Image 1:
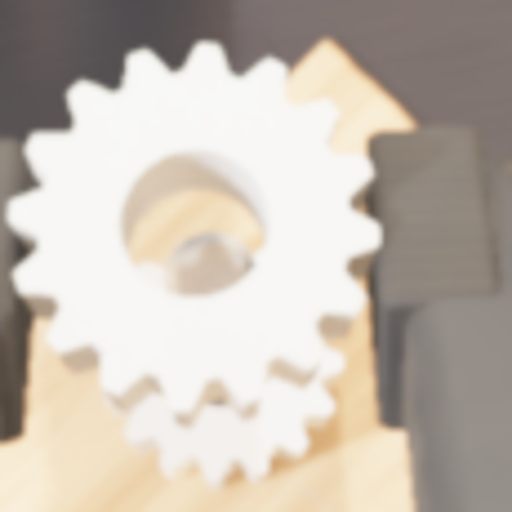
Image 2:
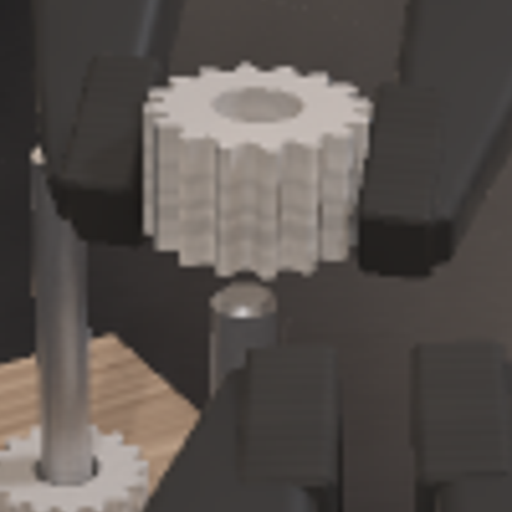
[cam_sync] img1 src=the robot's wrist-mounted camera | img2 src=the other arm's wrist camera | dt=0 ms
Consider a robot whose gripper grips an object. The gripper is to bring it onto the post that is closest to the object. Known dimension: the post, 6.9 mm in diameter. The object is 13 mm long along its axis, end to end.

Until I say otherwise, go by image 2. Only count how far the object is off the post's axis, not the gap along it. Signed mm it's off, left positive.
-1 mm
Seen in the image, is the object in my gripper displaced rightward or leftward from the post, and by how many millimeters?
Rightward, 1 mm
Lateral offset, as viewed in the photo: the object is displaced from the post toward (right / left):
Right
